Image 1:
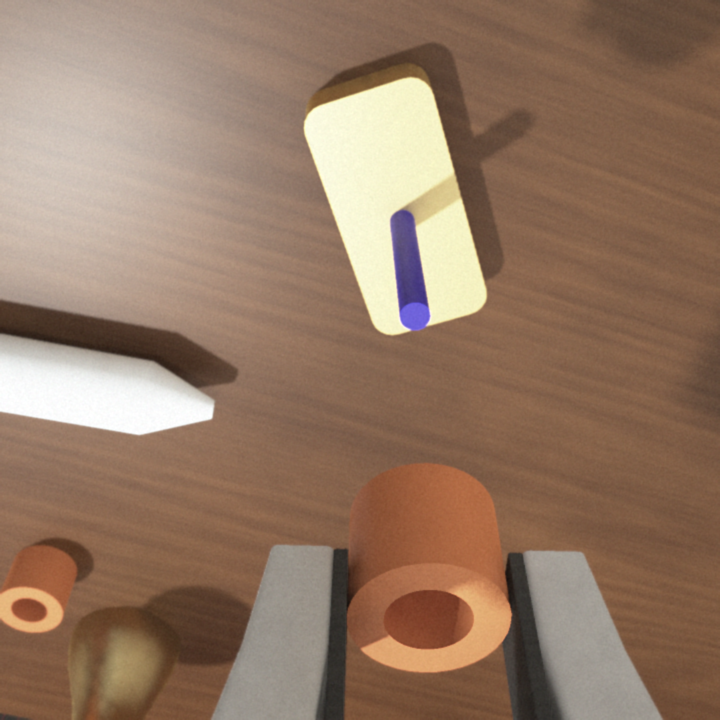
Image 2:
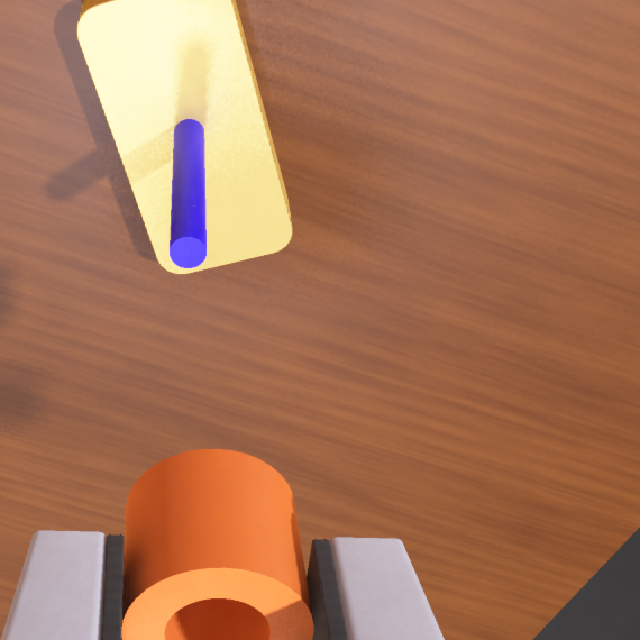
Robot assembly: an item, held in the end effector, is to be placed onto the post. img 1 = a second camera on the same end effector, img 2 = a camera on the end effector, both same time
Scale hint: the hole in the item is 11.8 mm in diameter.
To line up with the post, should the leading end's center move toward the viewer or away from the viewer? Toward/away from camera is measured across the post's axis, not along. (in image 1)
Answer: away

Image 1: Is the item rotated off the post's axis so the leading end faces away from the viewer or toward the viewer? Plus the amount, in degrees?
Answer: toward, 1°

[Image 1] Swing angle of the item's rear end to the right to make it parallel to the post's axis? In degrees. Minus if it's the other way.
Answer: 2

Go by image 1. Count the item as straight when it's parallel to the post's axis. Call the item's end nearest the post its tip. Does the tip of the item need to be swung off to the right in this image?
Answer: No.

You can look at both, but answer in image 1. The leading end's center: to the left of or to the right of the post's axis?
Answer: left

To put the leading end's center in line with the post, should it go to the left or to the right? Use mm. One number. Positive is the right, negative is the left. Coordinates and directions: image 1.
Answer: 3.0
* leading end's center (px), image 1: (422,516)
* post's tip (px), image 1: (415,316)
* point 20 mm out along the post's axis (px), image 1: (422,370)
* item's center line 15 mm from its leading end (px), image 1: (427,596)
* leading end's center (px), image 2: (209,510)
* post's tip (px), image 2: (188,252)
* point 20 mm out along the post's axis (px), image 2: (187,320)
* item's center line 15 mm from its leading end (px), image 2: (215,605)
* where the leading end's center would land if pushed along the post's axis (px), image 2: (205,256)
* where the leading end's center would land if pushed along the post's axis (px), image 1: (400,313)

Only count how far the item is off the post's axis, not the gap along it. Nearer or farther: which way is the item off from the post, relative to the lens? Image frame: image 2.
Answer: Farther

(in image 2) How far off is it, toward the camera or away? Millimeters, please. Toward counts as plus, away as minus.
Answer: -0.8 mm
